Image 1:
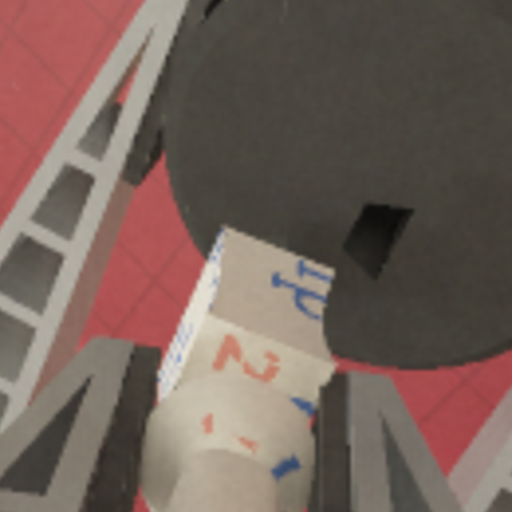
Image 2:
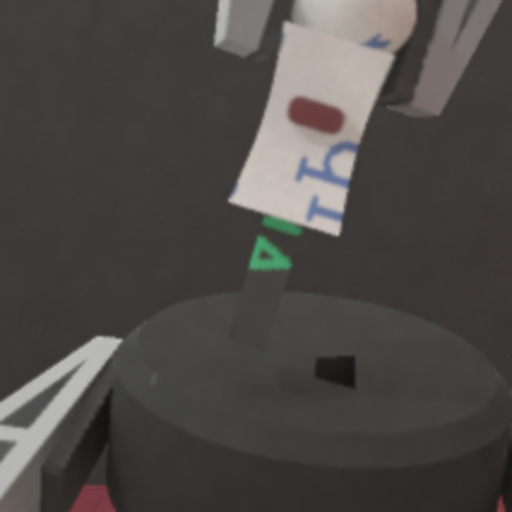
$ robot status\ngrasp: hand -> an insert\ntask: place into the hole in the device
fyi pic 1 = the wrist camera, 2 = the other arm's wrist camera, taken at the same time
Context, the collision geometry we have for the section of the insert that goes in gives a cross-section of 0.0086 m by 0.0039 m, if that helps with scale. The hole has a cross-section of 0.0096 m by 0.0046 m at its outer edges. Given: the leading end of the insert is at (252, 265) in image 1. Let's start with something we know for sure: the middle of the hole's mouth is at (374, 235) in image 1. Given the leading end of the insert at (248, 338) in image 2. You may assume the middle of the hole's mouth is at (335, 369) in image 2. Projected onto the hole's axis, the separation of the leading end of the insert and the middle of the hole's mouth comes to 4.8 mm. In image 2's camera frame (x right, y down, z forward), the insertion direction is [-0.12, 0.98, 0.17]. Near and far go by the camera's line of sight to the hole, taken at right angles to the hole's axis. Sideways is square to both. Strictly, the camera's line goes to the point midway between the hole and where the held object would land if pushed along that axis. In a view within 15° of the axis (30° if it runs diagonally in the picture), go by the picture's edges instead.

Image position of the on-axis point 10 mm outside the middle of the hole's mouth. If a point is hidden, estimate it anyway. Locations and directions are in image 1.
(351, 286)

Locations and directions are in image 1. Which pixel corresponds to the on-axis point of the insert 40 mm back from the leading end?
(222, 498)

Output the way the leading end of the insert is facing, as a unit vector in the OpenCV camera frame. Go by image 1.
[0.06, -0.27, 0.96]

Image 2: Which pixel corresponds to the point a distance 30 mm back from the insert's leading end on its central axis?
(335, 57)

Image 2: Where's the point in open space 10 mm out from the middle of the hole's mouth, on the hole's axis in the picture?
(347, 282)

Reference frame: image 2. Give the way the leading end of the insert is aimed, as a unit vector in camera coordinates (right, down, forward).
[-0.30, 0.95, -0.03]

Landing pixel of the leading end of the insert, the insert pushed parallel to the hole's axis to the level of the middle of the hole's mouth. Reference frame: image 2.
(243, 382)

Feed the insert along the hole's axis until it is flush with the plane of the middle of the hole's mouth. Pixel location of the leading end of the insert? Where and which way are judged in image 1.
(265, 242)

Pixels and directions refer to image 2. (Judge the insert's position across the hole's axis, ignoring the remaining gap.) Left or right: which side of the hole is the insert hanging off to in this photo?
left

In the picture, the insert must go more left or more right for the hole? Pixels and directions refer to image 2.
More right

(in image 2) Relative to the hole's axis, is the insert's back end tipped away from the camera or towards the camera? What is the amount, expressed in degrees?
away, 11.1 deg

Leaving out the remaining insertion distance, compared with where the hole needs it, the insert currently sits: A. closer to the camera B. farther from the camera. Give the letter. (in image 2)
A

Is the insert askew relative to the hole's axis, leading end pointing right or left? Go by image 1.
left

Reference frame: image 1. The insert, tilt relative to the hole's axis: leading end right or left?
left
